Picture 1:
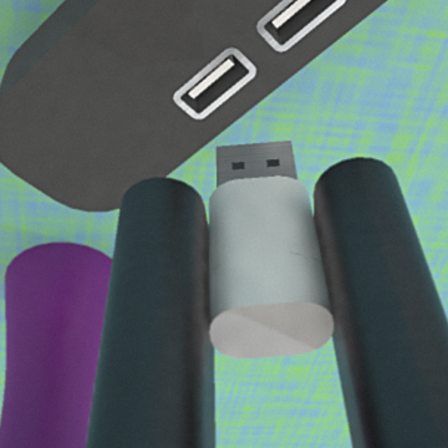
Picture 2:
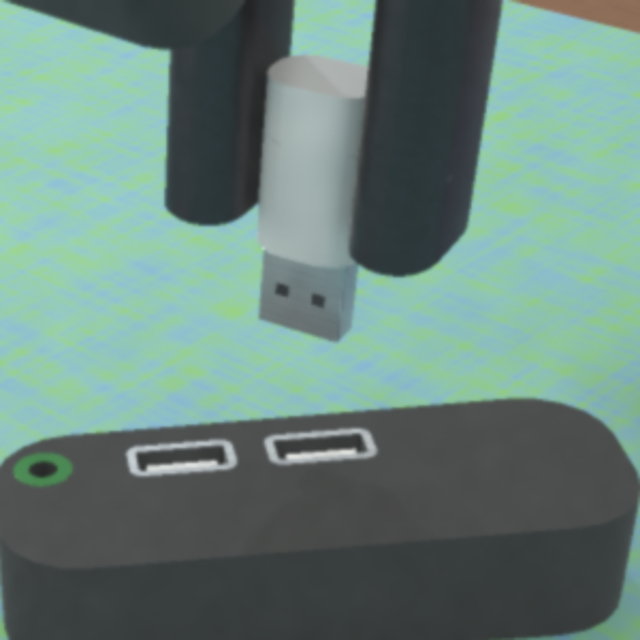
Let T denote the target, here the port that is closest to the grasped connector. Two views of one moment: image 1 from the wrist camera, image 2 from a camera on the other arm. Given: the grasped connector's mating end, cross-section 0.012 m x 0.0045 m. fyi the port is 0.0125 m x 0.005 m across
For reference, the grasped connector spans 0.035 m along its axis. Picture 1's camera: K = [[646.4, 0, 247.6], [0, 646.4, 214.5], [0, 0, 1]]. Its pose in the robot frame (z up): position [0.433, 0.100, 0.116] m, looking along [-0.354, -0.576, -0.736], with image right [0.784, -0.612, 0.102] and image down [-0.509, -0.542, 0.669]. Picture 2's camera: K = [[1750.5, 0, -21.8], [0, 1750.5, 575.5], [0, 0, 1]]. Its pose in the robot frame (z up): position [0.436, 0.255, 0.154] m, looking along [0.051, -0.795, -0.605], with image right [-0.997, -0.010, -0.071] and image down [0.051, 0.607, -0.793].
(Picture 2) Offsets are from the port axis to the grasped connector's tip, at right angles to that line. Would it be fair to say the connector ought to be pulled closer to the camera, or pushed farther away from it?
pulled

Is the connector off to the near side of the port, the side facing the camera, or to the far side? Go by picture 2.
far

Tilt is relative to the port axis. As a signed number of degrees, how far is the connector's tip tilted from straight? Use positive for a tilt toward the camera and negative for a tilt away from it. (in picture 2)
-1.7°

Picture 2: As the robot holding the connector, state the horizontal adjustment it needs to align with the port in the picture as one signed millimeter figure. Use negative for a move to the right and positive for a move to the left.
-3 mm

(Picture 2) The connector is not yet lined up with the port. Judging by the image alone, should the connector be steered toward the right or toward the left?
Toward the right

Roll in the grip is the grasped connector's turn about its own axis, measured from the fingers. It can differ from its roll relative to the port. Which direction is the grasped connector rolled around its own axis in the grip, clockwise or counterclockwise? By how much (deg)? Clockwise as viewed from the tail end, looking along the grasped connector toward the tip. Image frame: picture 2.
Clockwise, 1.4°

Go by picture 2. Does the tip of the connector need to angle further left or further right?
Further right

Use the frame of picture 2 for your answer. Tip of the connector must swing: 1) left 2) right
2

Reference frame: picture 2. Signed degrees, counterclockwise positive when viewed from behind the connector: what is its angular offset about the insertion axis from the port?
-37.5
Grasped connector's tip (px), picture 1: [254, 153]
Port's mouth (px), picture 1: [214, 84]
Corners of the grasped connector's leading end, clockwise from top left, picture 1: [215, 145], [291, 139], [291, 162], [218, 168]
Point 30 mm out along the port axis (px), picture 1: [228, 196]
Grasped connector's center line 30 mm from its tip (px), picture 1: [268, 296]
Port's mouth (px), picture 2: [320, 446]
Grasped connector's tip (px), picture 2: [304, 324]
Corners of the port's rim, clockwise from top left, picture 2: [272, 440], [361, 433], [369, 452], [278, 460]
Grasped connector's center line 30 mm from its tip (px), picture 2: [324, 117]
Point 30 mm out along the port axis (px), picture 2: [331, 250]
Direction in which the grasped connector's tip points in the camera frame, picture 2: [0.04, 0.77, 0.63]
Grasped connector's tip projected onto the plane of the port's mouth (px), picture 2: [299, 424]
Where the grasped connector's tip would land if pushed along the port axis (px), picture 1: [244, 99]

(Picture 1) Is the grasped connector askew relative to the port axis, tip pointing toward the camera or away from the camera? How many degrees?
Away, 0.7°

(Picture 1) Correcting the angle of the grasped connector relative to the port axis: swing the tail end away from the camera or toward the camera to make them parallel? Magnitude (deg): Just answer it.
Away, 0.7°
